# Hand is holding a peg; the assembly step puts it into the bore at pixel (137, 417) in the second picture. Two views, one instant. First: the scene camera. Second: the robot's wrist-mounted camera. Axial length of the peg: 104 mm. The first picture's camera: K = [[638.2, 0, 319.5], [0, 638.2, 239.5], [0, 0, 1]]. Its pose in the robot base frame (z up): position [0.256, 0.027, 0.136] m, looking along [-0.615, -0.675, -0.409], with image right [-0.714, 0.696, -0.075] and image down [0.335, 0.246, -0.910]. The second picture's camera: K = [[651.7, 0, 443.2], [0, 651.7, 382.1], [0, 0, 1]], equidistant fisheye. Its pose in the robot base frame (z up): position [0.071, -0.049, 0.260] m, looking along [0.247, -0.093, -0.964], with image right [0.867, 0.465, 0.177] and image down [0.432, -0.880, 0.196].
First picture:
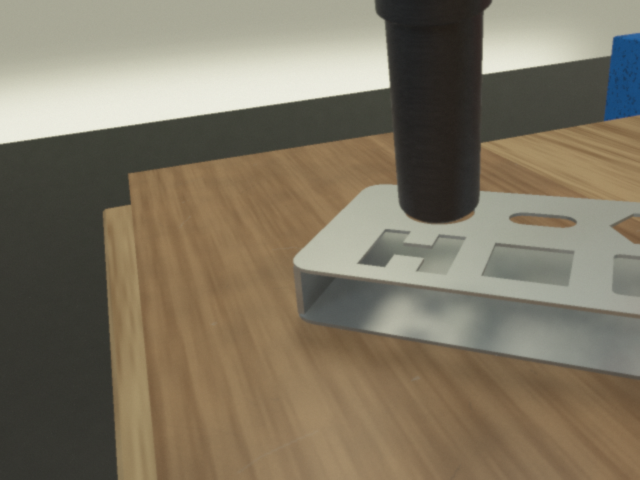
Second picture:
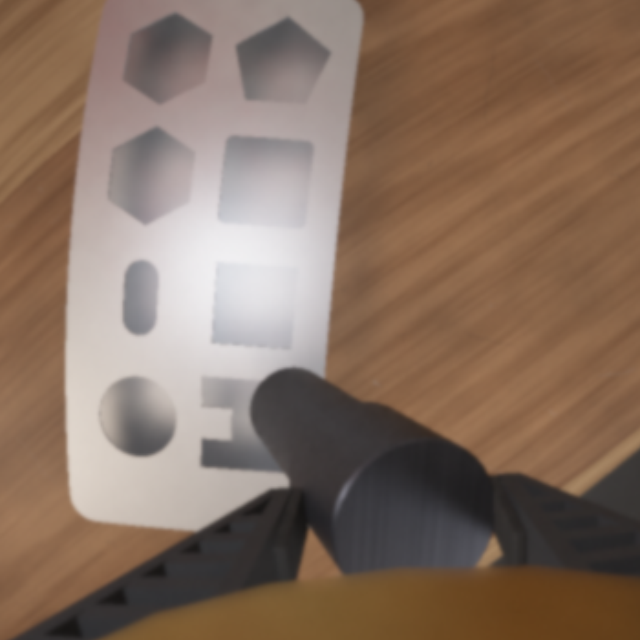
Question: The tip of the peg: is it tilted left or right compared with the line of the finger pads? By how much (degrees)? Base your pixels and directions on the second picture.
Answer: Left, 20°
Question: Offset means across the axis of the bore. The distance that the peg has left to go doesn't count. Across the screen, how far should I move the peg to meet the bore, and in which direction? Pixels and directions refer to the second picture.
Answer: 61.1 mm to the left
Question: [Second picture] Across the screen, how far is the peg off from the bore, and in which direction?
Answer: 61.1 mm to the right
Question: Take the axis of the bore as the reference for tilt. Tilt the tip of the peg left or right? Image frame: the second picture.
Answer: Right
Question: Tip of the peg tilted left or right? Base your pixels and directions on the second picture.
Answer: Left
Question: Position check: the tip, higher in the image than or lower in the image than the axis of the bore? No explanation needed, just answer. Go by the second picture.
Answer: Higher
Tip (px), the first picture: (438, 202)
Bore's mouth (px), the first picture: (439, 211)
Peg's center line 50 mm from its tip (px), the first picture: (434, 69)
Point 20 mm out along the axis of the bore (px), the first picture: (439, 169)
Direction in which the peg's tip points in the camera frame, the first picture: [0.14, 0.77, 0.63]
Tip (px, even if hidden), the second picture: (290, 408)
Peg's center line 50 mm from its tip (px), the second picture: (333, 448)
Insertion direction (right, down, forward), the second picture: [-0.18, -0.20, 0.96]
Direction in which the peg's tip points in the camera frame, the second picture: [-0.43, -0.17, 0.89]
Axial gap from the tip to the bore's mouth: 28.3 mm
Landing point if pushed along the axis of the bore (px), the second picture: (294, 390)
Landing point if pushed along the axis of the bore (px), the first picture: (438, 273)
